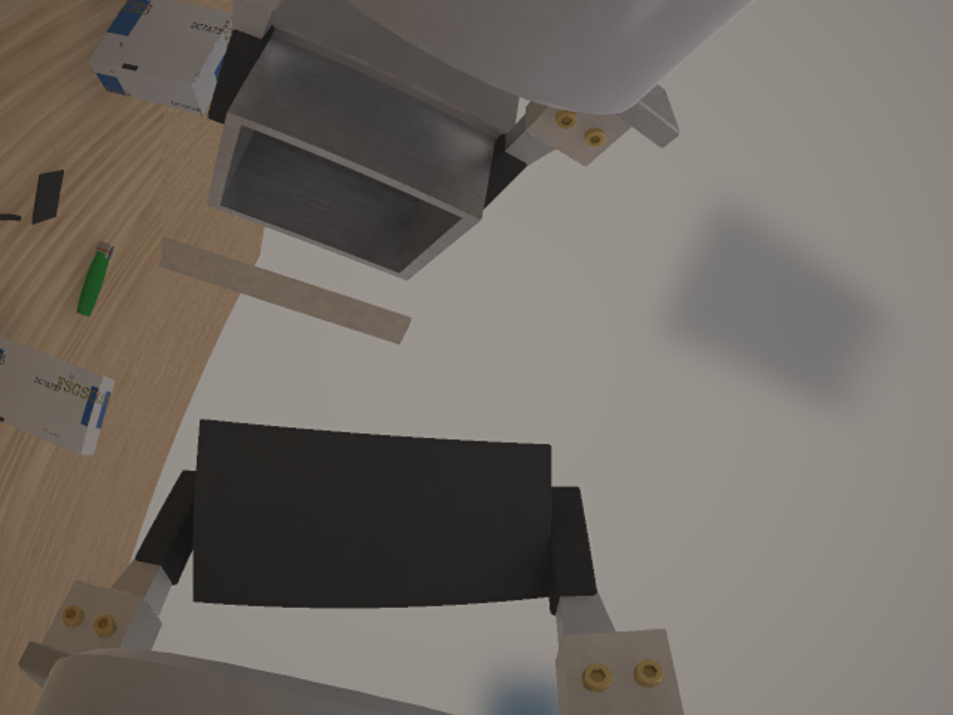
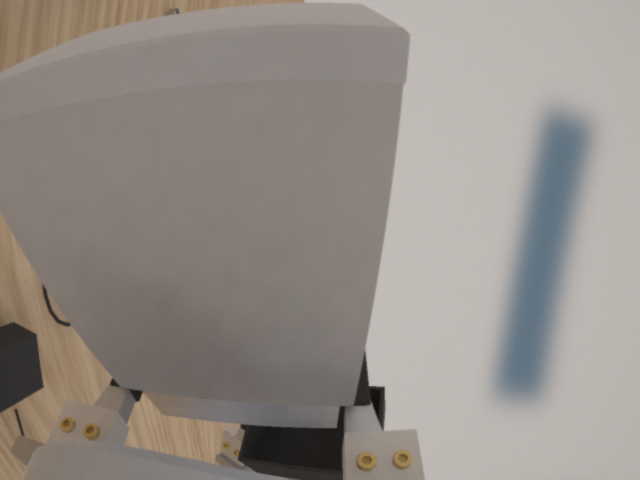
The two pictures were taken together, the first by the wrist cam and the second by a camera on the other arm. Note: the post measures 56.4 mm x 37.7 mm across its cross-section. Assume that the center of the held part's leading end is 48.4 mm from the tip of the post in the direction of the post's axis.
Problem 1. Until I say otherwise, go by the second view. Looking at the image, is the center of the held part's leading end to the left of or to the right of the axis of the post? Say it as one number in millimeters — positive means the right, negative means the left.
19.1
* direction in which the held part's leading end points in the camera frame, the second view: [-0.18, -0.73, -0.66]
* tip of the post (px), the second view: (252,373)

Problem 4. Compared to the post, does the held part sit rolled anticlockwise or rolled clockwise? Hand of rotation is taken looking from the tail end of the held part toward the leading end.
anticlockwise
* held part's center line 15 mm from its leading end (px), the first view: (360,518)
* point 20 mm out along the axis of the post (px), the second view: (259,397)
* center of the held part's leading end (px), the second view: (312,425)
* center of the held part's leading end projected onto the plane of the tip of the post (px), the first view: (408,239)

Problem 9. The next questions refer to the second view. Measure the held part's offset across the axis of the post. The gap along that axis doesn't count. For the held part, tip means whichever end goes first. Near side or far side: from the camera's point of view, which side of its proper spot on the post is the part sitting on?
Near side
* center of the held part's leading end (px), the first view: (363,444)
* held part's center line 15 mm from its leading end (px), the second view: (317,435)

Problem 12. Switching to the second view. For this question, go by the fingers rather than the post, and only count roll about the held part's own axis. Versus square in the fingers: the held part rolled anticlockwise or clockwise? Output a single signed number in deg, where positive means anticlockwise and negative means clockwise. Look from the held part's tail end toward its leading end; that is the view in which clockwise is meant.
-24
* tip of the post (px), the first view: (330,208)
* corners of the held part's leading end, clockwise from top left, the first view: (199,418), (551,444), (464,457), (217,439)
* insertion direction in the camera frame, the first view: [0.15, -0.93, 0.34]
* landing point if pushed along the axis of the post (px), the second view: (310,376)

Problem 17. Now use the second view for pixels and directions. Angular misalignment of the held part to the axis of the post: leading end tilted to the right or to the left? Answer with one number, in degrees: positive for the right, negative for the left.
-10

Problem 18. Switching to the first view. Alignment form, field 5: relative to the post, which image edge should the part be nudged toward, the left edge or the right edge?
Left edge

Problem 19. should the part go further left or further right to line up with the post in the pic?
further left

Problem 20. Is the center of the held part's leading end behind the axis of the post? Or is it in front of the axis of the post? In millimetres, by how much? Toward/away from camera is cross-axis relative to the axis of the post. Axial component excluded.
4.2 mm behind

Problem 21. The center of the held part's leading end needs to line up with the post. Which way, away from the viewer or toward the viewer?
toward
